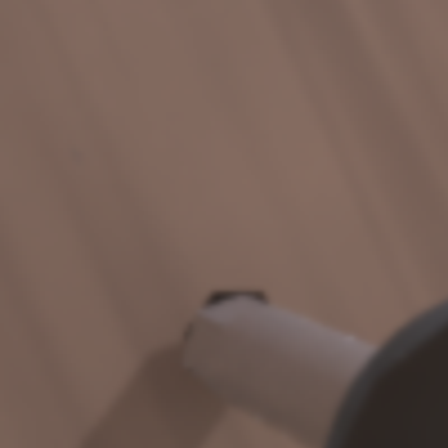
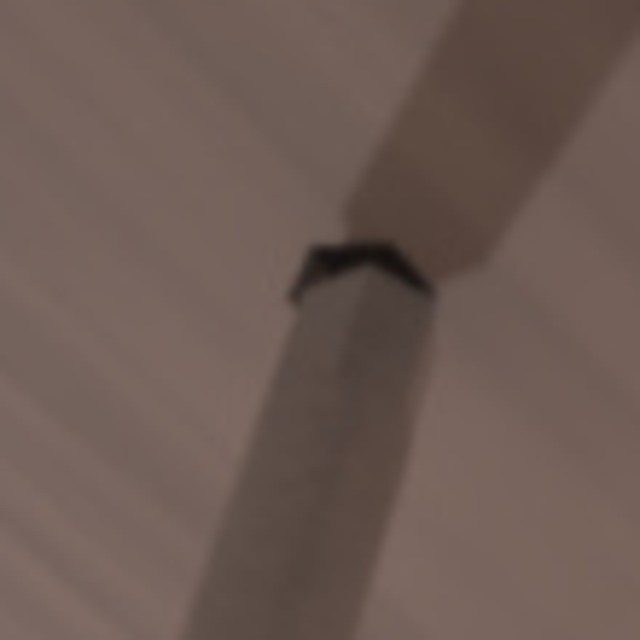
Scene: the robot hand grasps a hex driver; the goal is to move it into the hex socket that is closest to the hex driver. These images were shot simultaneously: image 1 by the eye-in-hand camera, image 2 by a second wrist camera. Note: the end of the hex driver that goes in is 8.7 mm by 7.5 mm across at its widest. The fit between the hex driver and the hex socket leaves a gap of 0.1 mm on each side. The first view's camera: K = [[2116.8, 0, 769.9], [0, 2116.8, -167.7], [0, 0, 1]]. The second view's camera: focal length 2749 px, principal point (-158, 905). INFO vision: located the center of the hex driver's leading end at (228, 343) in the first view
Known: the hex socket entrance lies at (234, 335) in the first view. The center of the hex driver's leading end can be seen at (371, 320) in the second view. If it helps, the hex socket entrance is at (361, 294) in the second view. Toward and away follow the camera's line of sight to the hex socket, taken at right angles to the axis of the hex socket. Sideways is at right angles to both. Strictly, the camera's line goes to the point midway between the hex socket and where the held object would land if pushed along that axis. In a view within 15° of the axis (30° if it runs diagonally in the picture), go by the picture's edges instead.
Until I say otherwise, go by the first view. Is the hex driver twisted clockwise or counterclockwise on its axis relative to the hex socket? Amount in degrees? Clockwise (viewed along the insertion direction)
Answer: counterclockwise, 21°
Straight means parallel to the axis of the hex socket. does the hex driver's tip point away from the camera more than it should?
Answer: no
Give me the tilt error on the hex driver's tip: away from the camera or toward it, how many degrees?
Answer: Toward the camera, 2°
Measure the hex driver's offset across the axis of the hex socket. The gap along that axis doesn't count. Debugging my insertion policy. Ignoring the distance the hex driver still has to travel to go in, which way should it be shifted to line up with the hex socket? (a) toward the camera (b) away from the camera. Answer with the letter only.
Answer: b
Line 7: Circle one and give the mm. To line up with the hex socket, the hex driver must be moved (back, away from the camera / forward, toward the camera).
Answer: Back, away from the camera, 1.0 mm
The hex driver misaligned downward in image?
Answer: Yes
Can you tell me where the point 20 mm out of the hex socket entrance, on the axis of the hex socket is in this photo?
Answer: (299, 353)
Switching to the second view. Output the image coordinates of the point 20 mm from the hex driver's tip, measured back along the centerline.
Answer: (292, 562)
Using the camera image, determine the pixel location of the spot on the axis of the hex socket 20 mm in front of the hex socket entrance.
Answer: (295, 546)
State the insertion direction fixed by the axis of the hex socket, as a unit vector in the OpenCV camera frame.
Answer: [0.28, -0.80, 0.53]
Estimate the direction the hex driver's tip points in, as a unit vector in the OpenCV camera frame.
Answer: [0.32, -0.76, 0.57]
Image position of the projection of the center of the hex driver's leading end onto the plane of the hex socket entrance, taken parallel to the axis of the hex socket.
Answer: (380, 287)
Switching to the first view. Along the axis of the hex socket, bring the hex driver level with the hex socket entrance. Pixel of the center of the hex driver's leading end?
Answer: (220, 341)
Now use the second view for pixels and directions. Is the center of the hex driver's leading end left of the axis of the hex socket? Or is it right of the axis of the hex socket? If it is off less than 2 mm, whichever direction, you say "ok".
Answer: ok
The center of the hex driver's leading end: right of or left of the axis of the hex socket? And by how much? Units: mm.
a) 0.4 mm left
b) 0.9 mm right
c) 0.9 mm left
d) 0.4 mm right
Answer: b
